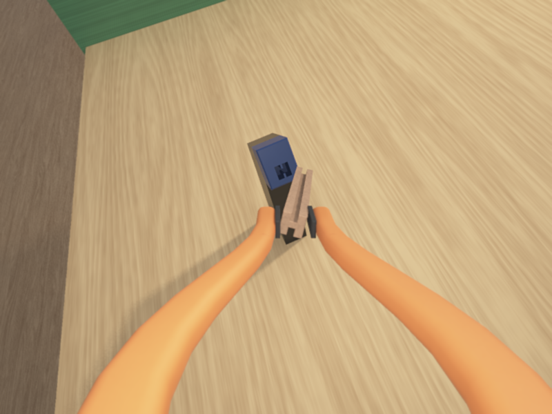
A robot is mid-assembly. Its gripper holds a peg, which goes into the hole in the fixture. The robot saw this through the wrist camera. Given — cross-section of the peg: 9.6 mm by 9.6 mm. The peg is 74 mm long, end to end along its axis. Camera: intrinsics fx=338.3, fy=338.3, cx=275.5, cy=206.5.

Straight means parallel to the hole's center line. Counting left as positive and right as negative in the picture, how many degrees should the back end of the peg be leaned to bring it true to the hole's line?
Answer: -18°
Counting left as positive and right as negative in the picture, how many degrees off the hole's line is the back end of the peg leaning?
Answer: 18°
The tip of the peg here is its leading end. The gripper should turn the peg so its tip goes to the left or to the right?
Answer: So the tip goes to the left.
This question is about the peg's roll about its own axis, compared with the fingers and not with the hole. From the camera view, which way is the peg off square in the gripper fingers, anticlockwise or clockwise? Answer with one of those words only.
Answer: clockwise
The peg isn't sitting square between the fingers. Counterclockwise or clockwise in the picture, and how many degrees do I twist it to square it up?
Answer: Counterclockwise, 12°
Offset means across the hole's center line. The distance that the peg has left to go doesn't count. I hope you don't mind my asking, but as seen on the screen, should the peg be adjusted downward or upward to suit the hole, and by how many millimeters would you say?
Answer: Downward, 6 mm
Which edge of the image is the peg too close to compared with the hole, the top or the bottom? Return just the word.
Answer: top
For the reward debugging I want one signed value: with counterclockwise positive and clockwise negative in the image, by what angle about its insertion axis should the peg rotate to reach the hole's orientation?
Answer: 33°
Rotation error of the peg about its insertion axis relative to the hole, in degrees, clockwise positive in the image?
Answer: +33
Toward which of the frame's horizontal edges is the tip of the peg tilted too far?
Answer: Toward the top edge
